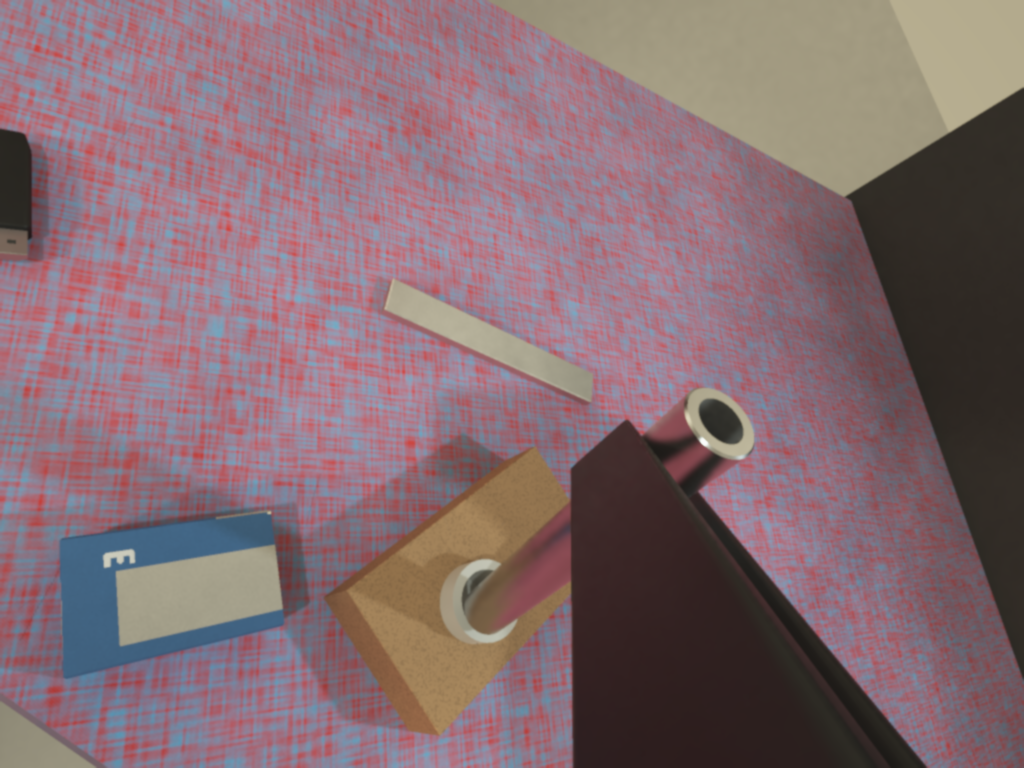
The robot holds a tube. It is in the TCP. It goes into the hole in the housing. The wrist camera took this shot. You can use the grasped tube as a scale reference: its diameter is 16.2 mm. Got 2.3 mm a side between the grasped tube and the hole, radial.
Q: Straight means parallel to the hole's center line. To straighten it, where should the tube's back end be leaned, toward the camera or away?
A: It should be leaned away from the camera.
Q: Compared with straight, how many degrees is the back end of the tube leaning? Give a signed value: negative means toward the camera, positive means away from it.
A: -8°
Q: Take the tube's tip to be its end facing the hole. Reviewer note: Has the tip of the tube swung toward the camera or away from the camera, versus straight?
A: The tip has swung 8° away from the camera.
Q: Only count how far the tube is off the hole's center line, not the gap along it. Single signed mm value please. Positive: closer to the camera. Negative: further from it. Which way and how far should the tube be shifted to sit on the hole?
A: -3.1
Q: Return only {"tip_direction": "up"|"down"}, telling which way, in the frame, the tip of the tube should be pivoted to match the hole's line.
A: {"tip_direction": "up"}
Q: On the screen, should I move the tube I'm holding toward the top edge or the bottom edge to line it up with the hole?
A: top
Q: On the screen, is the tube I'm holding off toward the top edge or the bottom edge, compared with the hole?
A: bottom
